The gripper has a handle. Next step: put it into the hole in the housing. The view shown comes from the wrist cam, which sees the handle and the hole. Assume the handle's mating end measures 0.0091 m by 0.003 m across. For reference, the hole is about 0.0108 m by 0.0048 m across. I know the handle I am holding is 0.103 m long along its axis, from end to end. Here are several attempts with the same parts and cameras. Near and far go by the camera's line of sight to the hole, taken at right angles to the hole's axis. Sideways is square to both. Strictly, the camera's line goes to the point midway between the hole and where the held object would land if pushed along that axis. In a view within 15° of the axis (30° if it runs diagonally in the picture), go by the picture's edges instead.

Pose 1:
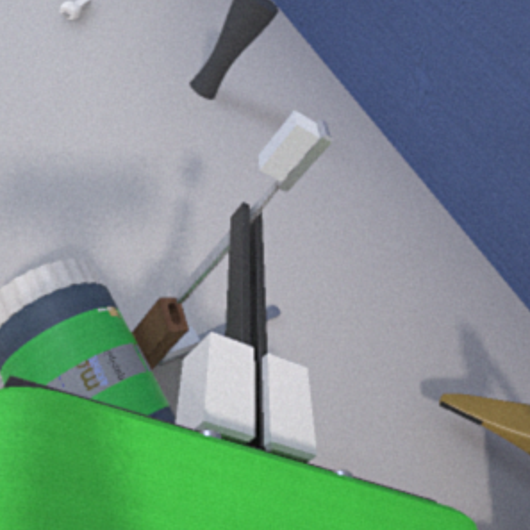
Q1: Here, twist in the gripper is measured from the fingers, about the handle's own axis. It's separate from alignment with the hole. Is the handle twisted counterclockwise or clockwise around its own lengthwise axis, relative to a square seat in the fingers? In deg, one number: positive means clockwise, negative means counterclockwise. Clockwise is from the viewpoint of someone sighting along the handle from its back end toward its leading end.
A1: 0
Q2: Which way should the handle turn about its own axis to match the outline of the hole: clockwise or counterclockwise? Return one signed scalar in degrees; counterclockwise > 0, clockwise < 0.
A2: 24
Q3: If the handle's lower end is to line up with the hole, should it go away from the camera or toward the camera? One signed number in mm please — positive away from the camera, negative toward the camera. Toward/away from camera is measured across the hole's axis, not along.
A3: -2.2
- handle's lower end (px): (178, 298)
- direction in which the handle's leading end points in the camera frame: [-0.53, 0.68, 0.51]

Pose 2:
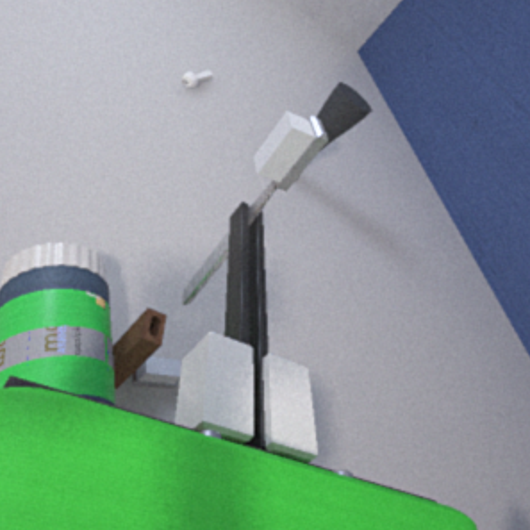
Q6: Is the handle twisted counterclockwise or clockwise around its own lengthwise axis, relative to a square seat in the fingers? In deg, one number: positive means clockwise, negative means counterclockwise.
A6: -9
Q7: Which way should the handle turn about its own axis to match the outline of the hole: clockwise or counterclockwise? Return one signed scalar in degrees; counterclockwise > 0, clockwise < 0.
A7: -9
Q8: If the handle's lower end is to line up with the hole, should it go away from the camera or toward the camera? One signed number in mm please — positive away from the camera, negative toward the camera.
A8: -1.4
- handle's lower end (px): (184, 299)
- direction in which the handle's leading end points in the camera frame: [-0.49, 0.69, 0.53]

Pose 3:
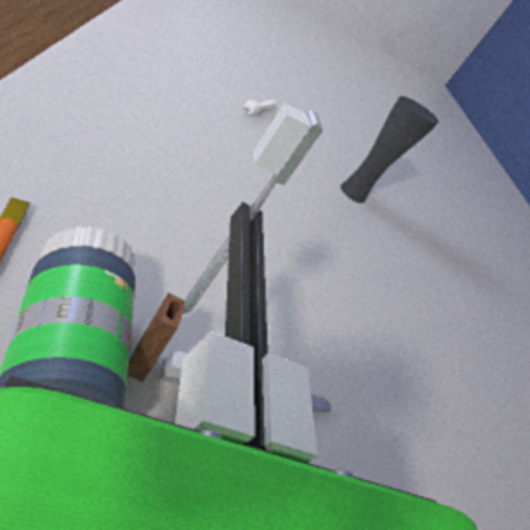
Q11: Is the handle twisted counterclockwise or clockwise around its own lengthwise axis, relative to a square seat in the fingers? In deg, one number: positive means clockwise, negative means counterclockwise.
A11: 0
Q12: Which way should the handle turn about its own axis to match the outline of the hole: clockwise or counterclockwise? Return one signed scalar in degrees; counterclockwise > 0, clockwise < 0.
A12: -11
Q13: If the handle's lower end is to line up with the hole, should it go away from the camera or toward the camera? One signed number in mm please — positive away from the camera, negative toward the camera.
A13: 6.4
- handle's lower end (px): (185, 308)
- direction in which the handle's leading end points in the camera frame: [-0.48, 0.75, 0.46]

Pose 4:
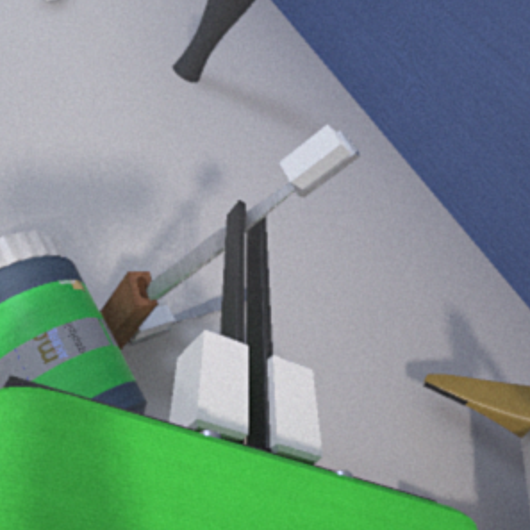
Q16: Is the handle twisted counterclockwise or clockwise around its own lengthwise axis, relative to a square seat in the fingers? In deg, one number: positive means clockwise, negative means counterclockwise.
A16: -29
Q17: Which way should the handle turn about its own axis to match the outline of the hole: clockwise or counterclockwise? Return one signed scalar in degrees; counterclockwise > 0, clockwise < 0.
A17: -3
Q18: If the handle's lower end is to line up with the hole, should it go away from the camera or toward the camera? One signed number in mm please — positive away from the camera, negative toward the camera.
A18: 3.1
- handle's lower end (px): (149, 294)
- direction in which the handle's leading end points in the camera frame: [-0.74, 0.59, 0.32]

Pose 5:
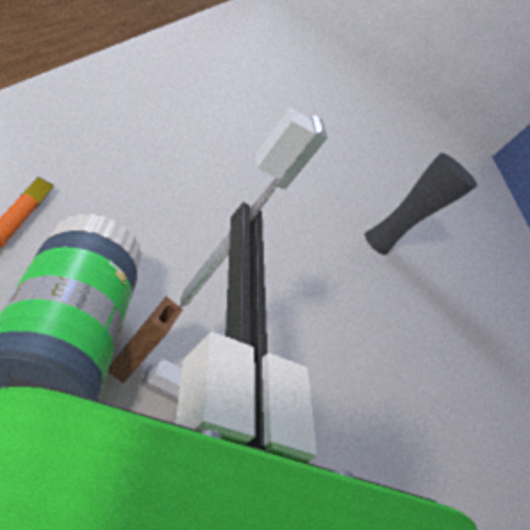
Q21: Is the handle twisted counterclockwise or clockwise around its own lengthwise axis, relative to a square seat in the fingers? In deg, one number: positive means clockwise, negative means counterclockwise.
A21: 0
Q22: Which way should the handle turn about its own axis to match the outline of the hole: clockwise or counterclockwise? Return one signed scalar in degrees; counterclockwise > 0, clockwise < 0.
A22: -22
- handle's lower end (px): (182, 302)
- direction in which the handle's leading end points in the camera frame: [-0.51, 0.70, 0.50]

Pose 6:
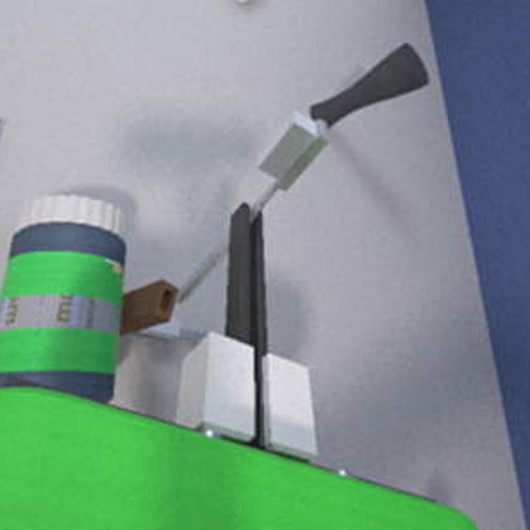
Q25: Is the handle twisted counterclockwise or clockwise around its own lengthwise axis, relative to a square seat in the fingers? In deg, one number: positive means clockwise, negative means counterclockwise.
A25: 4
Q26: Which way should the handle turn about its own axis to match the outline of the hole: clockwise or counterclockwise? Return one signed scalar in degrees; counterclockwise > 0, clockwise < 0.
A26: 4
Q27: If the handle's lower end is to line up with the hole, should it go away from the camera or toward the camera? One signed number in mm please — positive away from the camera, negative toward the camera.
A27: 1.0
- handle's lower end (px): (179, 299)
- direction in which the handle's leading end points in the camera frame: [-0.52, 0.68, 0.51]

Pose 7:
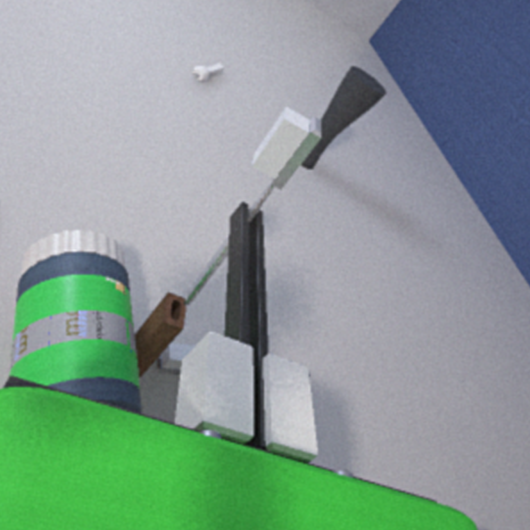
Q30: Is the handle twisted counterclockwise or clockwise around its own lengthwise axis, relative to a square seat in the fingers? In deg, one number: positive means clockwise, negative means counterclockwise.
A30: 9
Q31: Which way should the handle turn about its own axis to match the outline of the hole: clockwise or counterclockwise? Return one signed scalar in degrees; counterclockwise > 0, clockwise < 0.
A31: 9
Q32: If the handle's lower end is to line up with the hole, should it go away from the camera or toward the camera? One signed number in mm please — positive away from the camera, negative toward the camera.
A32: 2.4
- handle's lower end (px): (186, 301)
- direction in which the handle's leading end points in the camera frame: [-0.47, 0.70, 0.53]
